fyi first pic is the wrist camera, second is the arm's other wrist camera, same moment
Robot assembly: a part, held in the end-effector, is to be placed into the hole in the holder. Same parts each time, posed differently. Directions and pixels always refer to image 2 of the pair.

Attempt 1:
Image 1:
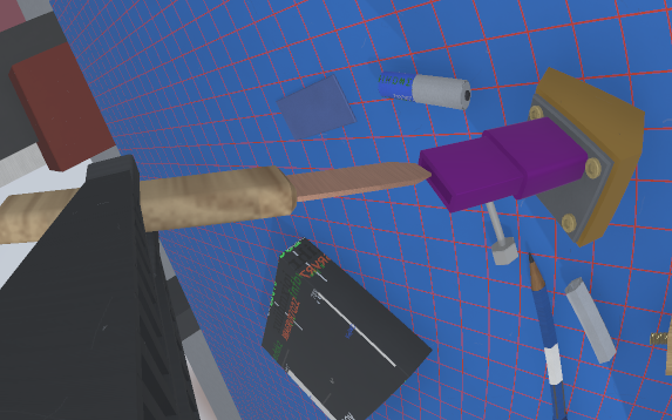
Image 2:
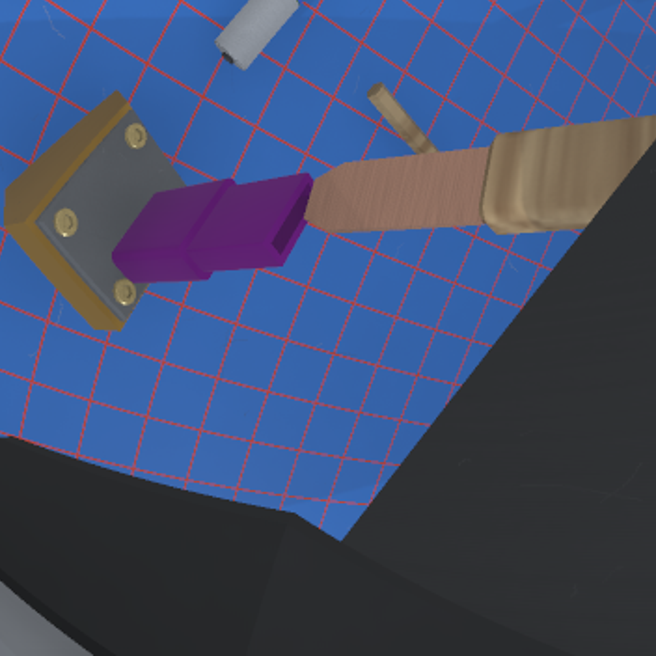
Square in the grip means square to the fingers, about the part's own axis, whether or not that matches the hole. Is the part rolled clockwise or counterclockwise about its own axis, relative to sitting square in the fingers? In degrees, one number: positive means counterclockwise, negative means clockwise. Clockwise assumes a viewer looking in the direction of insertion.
17.5
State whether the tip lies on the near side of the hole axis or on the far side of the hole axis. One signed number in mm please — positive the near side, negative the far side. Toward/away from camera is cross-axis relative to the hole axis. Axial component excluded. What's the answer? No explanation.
-4.7
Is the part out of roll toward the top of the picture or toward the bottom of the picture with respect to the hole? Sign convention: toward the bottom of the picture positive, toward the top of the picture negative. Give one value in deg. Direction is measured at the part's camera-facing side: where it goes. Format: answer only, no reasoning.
17.5
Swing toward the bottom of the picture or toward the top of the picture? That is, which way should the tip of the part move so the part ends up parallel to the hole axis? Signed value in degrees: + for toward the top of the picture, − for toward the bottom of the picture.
-3.1
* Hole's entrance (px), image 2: (294,217)

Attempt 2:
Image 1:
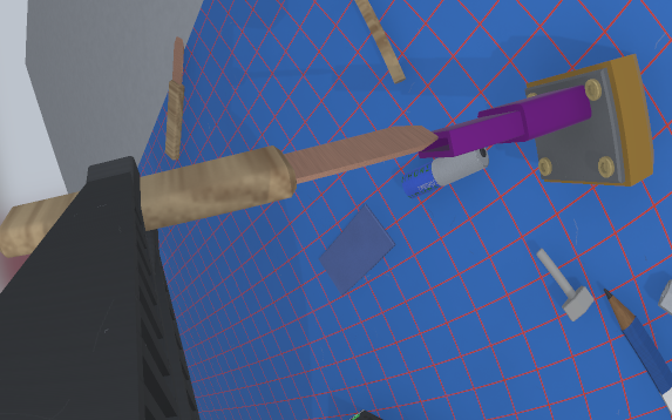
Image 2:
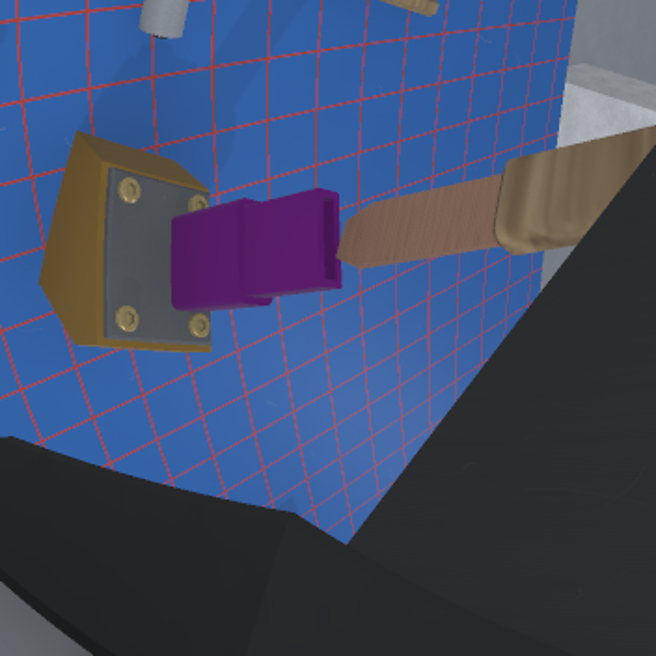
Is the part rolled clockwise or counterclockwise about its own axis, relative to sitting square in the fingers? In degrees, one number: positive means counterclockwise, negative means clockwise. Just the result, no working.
12.9
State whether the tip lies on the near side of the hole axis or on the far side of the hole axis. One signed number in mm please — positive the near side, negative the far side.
-4.0
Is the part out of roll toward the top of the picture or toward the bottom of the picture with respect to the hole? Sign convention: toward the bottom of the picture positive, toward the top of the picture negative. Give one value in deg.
-23.6
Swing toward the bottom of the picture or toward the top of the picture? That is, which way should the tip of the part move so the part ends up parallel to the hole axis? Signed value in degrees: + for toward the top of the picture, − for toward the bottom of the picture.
0.0
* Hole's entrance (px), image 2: (329,238)

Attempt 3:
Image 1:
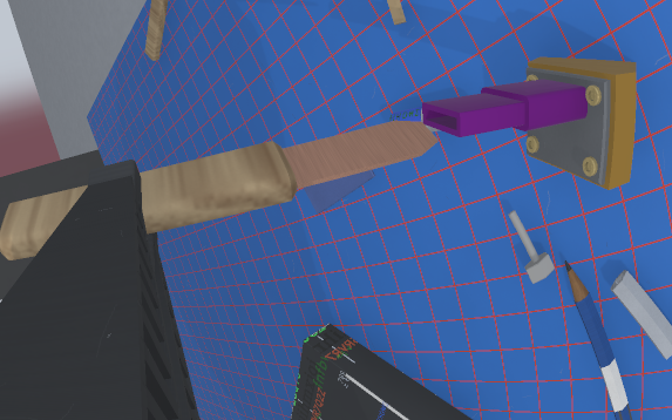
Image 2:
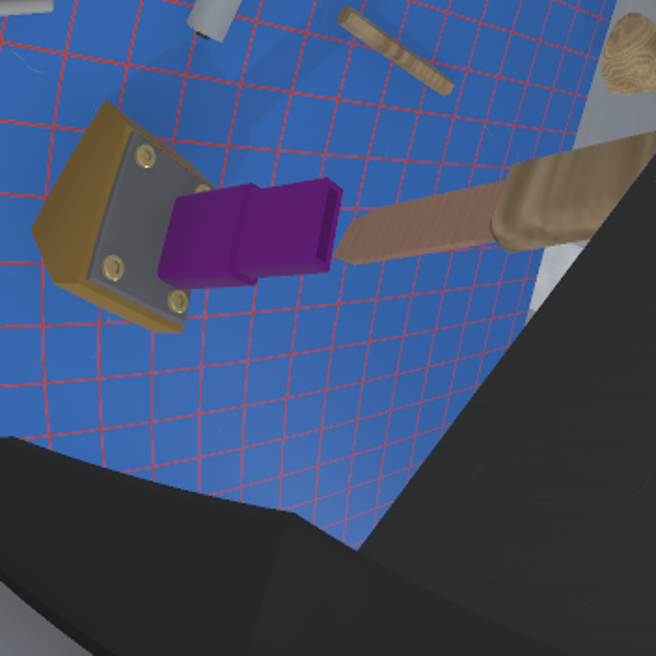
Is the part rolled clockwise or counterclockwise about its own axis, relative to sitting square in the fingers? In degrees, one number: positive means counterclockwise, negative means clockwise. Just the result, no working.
0.0
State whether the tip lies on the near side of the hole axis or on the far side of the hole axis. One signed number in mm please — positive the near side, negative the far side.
4.1
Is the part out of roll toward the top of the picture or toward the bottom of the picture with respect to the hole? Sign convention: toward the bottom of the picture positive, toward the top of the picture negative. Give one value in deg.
-21.1
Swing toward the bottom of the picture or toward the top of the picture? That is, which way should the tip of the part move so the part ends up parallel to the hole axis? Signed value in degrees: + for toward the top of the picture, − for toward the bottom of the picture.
2.7
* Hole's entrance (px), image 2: (326,224)

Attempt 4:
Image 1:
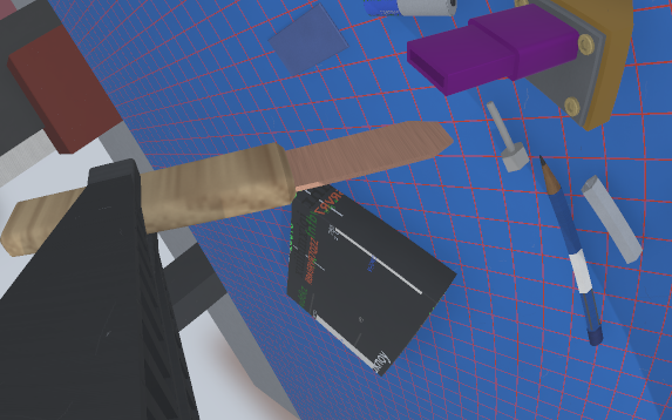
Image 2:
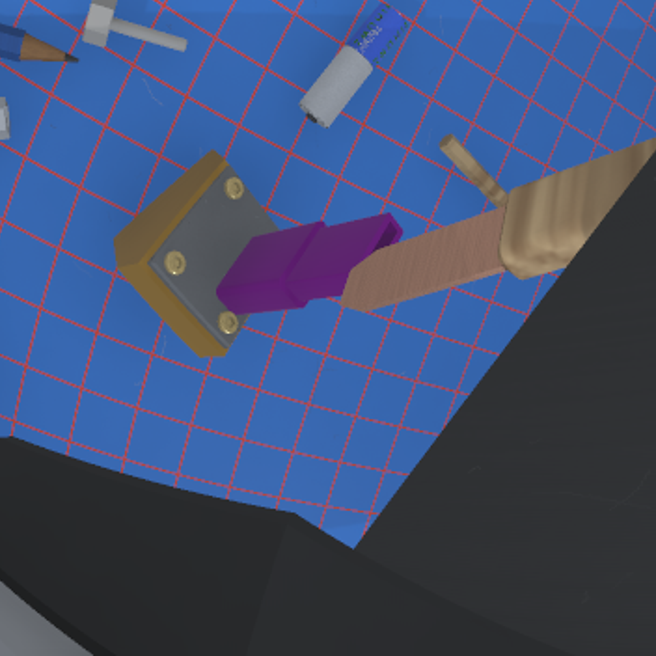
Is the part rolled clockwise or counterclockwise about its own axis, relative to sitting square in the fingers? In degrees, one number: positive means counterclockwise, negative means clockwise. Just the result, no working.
3.3
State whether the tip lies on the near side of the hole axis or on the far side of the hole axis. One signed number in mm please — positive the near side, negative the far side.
20.5
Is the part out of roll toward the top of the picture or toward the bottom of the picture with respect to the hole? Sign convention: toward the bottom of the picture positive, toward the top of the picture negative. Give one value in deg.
7.1
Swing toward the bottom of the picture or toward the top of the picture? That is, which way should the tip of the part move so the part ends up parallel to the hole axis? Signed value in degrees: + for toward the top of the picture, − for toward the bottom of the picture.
6.1
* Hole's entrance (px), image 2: (379,251)

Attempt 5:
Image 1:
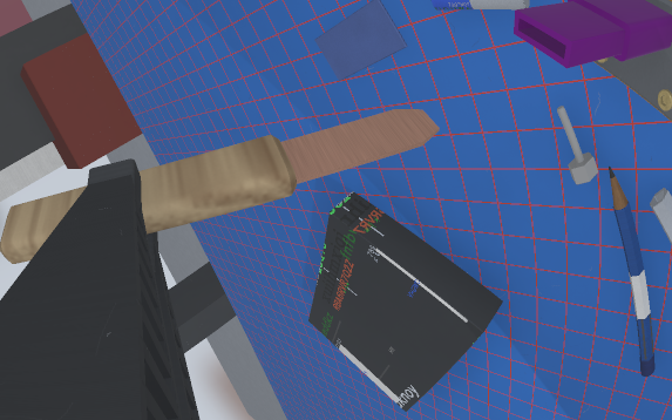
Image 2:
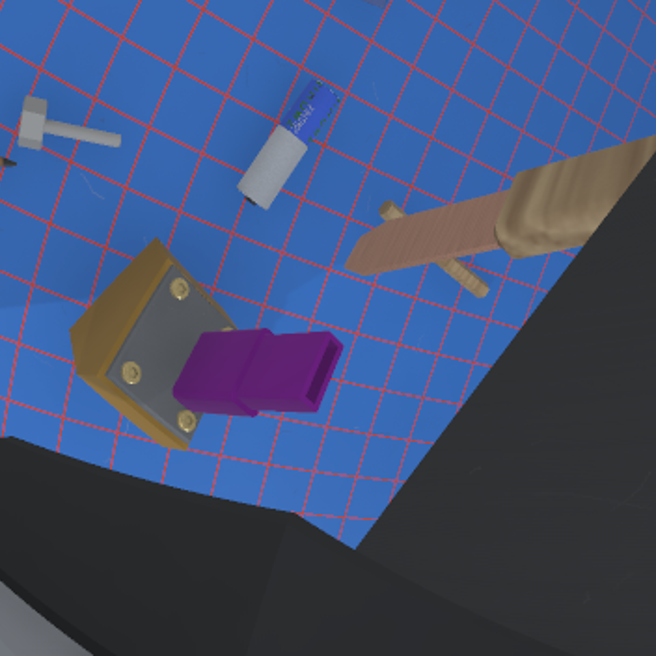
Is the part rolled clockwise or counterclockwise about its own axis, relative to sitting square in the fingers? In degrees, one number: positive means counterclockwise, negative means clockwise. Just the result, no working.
-2.4
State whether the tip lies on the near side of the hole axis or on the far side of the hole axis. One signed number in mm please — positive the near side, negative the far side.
10.5
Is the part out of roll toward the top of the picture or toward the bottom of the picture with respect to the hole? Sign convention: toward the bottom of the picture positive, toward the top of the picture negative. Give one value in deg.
-2.4
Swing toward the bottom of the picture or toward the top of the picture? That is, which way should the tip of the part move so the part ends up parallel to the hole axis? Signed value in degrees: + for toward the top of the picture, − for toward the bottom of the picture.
1.8
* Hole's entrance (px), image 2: (322,371)
